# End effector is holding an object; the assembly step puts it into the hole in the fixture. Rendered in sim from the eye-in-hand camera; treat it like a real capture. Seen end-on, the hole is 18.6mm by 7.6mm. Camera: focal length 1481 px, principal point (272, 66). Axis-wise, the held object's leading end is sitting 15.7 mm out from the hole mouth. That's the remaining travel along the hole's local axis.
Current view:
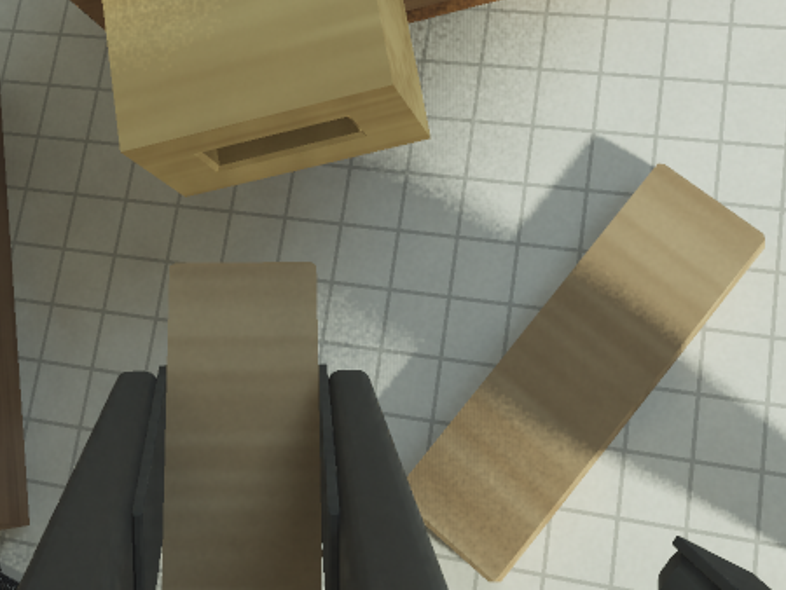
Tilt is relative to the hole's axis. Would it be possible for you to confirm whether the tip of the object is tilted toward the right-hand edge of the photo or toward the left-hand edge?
It is tilted toward the right-hand edge.

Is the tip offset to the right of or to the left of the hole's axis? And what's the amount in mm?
left, 6.7 mm

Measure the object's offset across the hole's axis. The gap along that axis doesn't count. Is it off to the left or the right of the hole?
left

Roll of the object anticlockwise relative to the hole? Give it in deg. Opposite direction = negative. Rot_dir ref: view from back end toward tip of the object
-17

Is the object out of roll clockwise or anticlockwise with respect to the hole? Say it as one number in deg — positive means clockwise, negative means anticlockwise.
17

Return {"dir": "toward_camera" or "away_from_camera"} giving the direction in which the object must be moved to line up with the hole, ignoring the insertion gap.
{"dir": "away_from_camera"}

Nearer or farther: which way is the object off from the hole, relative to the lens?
Nearer

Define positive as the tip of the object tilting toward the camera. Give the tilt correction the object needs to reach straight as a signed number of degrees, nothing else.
3

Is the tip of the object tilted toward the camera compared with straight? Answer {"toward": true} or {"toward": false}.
{"toward": false}
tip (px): (243, 268)
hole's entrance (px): (281, 145)
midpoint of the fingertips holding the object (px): (243, 423)
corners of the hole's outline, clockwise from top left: (199, 154), (346, 118), (361, 136), (220, 170)
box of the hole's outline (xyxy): [199, 118, 361, 170]
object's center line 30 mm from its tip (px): (242, 538)
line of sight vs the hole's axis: 71°
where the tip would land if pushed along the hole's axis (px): (224, 141)
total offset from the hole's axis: 8.2 mm
